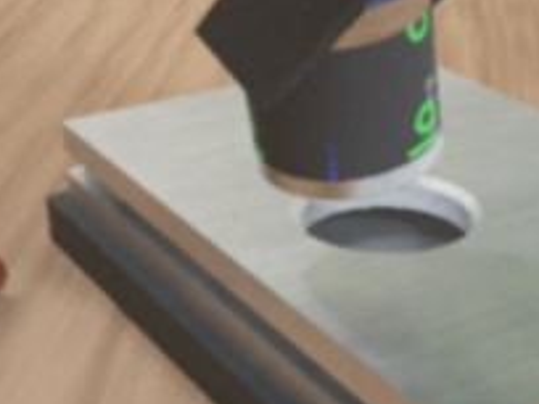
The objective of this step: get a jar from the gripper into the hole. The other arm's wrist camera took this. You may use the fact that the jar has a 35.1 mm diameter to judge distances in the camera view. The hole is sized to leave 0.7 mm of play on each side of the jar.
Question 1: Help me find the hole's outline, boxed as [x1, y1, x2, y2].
[299, 175, 472, 248]
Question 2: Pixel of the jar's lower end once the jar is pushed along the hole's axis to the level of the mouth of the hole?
(349, 253)
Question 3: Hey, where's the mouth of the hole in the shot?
(385, 209)
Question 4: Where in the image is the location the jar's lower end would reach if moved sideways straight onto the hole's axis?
(387, 118)
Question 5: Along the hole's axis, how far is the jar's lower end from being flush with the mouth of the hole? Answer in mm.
20.5 mm
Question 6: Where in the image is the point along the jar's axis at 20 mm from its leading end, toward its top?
(338, 63)
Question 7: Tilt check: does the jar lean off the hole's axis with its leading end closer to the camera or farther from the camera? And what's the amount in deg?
Farther, 9.4 degrees
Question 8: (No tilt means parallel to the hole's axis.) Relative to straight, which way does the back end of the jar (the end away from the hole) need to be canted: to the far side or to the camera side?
Far side
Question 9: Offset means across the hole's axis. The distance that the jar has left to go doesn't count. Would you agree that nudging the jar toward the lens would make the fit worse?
Yes
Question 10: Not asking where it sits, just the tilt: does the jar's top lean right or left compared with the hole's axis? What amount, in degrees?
Left, 6.1 degrees
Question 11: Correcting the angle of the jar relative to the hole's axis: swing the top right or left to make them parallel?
Right
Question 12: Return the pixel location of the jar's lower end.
(349, 156)
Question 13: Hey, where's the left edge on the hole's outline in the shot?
(299, 208)
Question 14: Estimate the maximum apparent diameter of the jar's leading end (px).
164 px
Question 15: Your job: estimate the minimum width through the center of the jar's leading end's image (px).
86 px
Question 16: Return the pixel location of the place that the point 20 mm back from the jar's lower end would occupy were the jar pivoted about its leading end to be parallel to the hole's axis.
(350, 55)
